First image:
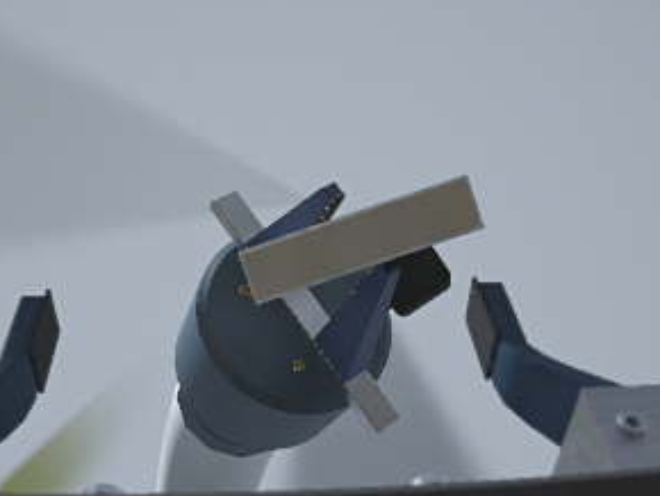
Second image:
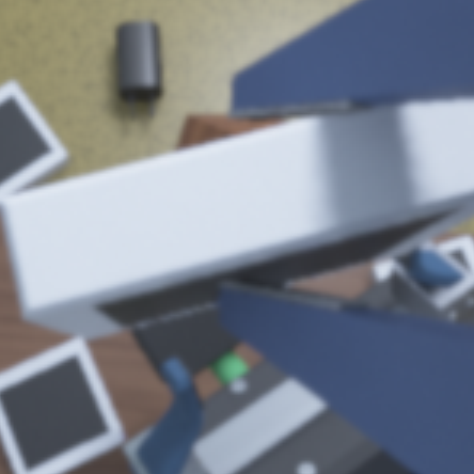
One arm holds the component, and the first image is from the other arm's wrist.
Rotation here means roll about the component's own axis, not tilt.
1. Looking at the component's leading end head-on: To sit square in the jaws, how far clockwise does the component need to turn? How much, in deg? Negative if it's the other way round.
-18
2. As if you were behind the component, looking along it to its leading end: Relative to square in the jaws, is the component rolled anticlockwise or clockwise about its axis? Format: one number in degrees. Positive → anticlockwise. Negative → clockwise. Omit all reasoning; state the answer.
18
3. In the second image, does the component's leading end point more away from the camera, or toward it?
Away
